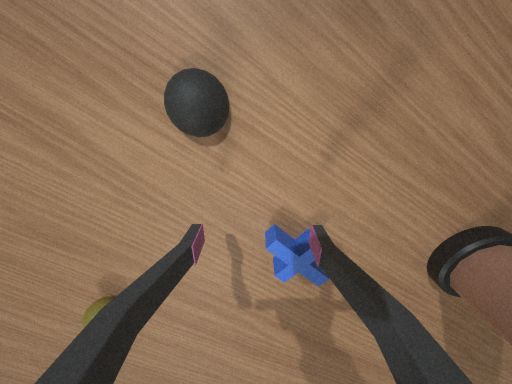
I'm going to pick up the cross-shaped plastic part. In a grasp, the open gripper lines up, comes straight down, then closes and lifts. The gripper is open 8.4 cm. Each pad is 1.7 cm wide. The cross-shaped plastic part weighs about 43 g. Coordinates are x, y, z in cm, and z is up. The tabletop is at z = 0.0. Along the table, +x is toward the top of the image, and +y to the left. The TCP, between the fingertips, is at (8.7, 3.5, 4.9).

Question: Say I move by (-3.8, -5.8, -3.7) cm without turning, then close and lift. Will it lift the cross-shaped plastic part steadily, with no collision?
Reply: No.

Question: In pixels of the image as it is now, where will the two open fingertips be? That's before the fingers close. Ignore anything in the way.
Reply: (271, 240) and (352, 241)

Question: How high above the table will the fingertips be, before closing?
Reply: 1.2 cm
